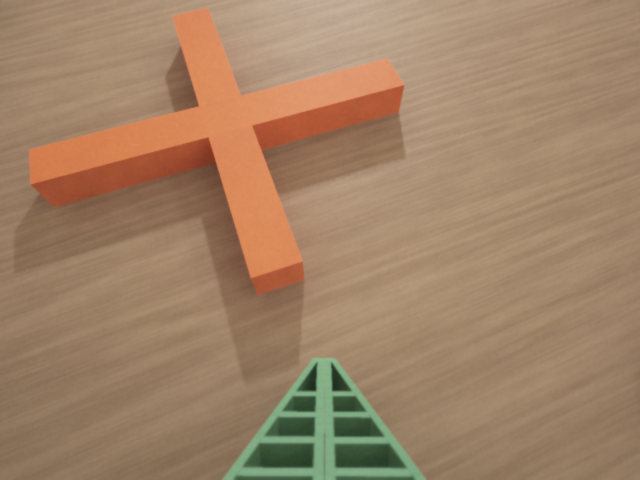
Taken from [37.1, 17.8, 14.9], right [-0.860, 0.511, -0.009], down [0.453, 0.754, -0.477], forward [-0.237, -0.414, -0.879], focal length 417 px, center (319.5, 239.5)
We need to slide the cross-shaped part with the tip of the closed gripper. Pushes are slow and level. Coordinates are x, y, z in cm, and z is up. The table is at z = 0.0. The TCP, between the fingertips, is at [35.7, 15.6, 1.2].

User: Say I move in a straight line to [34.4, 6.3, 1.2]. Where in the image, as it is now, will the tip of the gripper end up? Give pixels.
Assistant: [237, 160]

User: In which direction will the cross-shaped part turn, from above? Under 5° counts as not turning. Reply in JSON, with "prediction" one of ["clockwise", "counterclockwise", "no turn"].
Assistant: {"prediction": "no turn"}

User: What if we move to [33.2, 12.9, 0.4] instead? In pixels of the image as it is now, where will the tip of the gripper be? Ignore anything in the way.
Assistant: [346, 280]
